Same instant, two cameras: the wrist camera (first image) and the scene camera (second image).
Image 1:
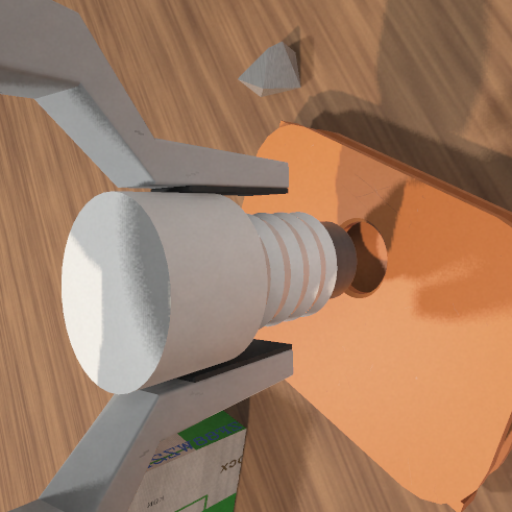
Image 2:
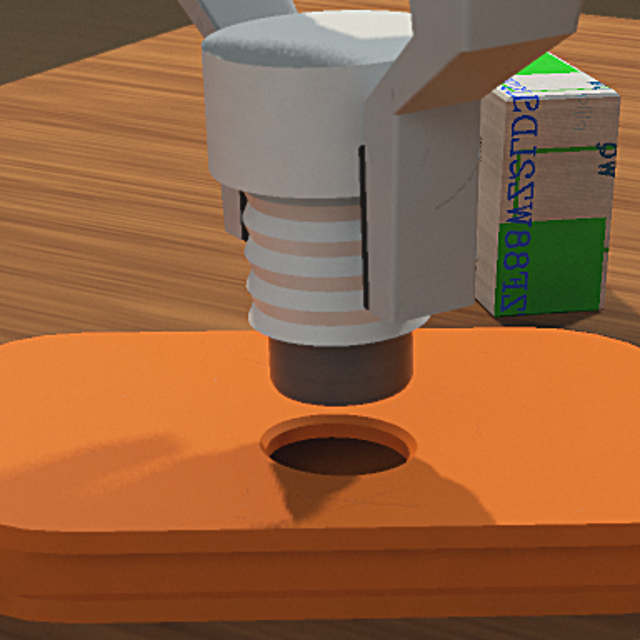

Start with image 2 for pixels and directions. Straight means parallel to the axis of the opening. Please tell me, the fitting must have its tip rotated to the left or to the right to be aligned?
To the left.
